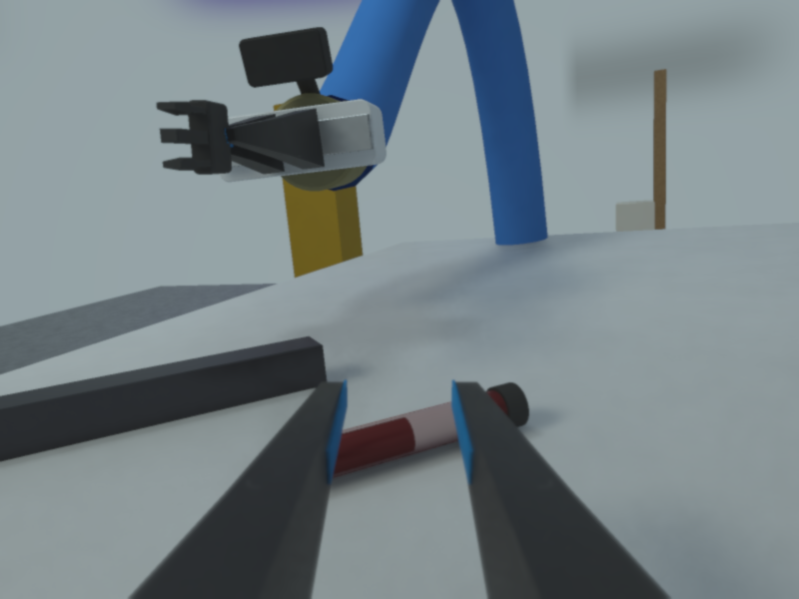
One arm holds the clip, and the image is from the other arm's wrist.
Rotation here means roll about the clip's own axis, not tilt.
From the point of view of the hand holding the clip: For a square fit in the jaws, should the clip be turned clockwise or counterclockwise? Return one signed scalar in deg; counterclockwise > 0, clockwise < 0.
-6
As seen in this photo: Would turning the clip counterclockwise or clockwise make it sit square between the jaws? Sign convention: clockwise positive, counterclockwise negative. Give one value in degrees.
-6
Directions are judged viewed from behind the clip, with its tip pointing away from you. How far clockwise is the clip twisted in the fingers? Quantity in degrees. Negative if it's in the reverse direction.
-6
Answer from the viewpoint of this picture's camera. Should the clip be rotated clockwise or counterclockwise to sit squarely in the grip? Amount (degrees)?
Counterclockwise, 6°
